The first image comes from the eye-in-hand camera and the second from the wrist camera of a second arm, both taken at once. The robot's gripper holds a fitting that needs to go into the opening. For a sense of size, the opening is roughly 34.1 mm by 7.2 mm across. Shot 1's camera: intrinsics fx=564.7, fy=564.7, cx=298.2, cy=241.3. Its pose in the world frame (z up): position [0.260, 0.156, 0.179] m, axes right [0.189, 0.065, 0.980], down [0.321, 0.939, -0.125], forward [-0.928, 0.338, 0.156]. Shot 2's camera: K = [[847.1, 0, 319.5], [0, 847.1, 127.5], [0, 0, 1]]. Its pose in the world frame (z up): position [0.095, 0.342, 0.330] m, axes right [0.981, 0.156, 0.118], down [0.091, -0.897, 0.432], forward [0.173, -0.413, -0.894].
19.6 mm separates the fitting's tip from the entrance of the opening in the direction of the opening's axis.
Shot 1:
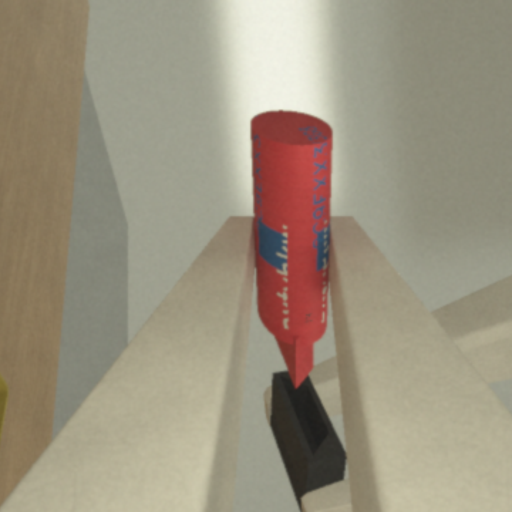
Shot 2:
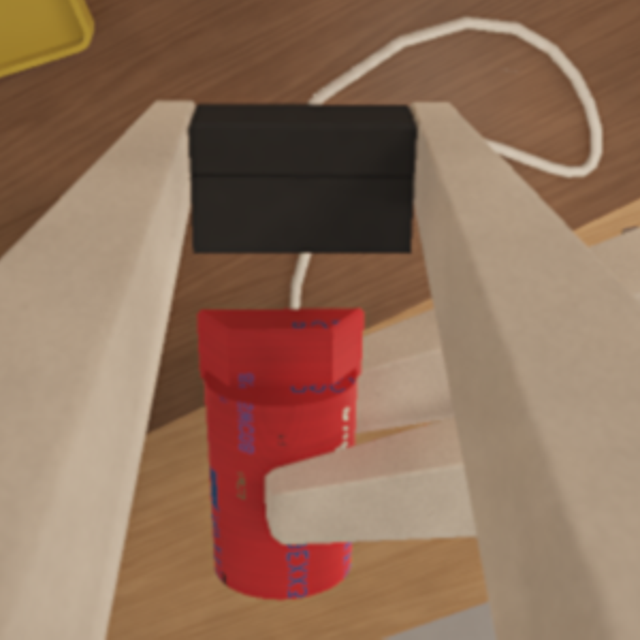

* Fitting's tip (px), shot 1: x=291, y=350
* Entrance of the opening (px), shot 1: x=306, y=410
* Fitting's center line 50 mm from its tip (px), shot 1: x=290, y=189
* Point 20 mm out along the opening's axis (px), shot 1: x=310, y=356
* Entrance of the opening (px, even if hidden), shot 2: x=302, y=238
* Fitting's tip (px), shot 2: x=280, y=318
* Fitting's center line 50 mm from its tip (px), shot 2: x=282, y=510
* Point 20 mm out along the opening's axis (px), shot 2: x=302, y=333
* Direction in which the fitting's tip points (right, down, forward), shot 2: [0.01, -0.92, -0.40]
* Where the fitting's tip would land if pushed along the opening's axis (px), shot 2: x=279, y=227
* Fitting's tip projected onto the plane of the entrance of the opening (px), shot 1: x=288, y=403
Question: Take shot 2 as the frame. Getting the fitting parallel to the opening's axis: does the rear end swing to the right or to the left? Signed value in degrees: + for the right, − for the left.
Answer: 0
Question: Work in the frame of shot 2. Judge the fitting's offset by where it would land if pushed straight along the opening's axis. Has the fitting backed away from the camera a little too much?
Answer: Yes
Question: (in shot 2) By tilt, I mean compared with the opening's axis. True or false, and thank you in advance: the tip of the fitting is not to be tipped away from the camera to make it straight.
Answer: False
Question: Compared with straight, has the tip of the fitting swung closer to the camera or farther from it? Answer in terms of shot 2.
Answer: closer
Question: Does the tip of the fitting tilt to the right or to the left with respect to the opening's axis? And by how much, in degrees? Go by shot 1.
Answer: Right, 3°
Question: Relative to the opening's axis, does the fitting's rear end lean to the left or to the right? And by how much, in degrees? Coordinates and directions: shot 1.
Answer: Left, 3°
